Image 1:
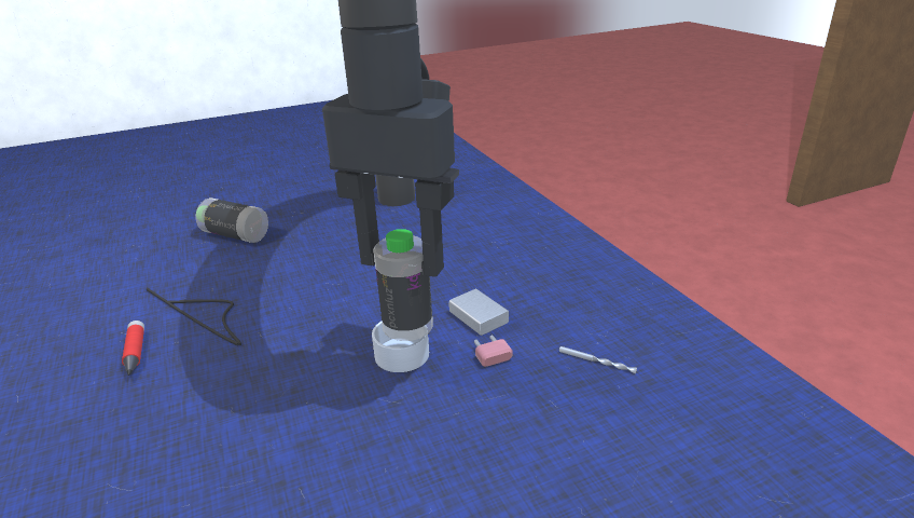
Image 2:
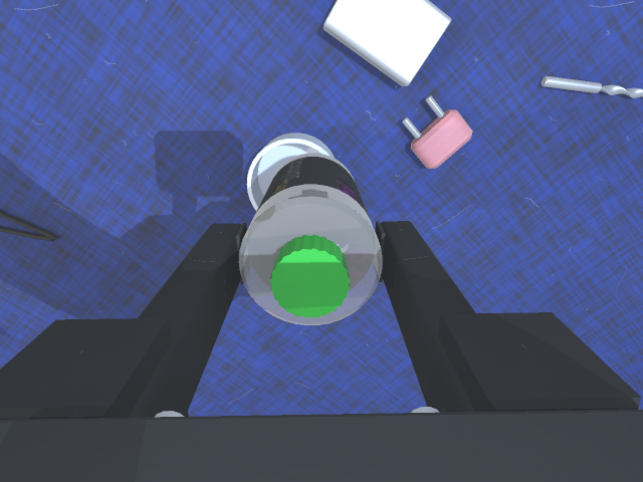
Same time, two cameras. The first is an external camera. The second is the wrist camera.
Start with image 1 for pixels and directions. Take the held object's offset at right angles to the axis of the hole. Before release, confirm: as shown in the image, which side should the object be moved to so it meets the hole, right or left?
Left
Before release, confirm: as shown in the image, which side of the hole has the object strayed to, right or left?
Right
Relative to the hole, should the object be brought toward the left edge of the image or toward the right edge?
It should be brought toward the left edge.
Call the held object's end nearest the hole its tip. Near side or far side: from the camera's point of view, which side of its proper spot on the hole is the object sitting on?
Near side
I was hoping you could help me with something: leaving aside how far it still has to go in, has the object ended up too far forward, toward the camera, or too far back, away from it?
forward
